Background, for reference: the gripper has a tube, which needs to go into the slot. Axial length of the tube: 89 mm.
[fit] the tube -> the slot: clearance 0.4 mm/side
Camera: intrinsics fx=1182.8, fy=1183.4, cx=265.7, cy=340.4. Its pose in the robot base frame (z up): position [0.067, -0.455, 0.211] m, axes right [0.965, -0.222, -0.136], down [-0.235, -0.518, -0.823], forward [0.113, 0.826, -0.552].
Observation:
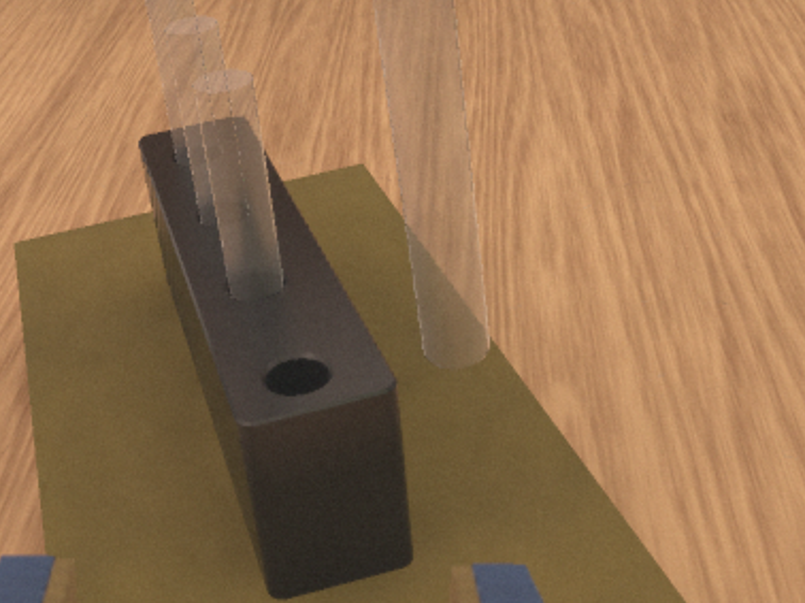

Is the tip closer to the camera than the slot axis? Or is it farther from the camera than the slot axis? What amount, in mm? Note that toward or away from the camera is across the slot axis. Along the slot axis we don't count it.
closer, 9.9 mm
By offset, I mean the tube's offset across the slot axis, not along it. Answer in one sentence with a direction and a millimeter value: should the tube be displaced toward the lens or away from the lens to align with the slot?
It should be displaced 9.9 mm away from the lens.
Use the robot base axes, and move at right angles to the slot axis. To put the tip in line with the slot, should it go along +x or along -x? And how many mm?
-x, 28.2 mm
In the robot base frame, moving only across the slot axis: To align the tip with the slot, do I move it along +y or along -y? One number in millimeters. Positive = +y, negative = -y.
17.1
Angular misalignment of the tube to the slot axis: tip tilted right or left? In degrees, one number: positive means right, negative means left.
3.2
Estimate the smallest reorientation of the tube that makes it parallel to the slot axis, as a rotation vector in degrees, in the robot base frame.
[0, 3, 0]
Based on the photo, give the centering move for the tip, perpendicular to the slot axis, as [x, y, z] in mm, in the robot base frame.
[-28.2, 17.1, 0.0]
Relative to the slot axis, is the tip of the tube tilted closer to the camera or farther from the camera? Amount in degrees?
farther, 1.0 deg
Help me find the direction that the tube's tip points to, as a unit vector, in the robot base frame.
[0.06, 0.00, -1.00]
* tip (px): (457, 351)
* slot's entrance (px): (297, 373)
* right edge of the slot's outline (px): (329, 370)
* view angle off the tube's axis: 53.8 deg
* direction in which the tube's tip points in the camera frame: [0.19, 0.81, 0.56]
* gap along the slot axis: 8.4 mm
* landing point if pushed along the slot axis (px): (459, 386)
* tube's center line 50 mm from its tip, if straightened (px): (443, 104)
